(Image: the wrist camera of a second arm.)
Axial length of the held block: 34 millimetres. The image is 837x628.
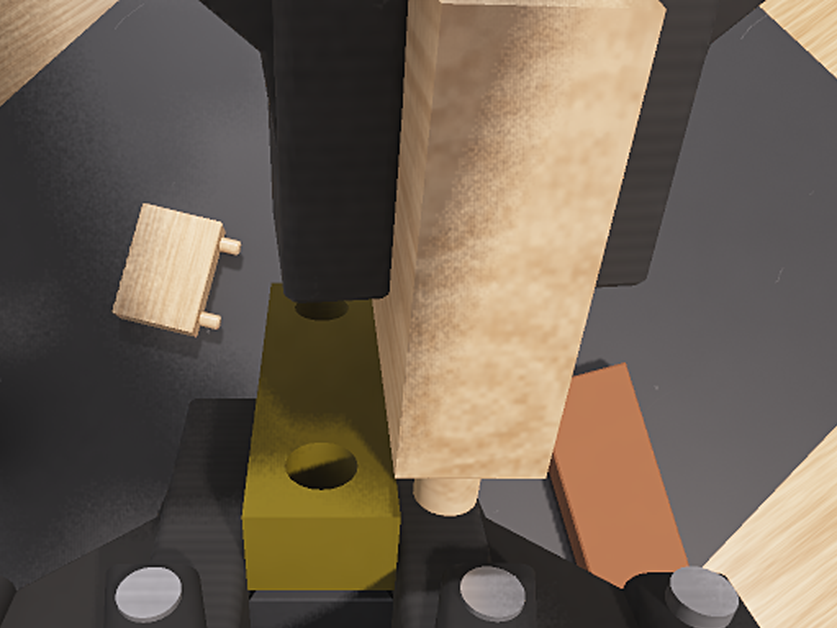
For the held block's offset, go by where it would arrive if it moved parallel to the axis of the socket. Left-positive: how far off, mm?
-9.4 mm
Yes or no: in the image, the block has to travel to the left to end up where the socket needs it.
Yes
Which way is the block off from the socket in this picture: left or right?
right
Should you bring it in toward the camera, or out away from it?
Out away from it
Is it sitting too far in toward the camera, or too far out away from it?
Too far in toward the camera
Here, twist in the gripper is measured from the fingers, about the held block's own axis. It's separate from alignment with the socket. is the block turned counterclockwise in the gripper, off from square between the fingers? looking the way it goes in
no
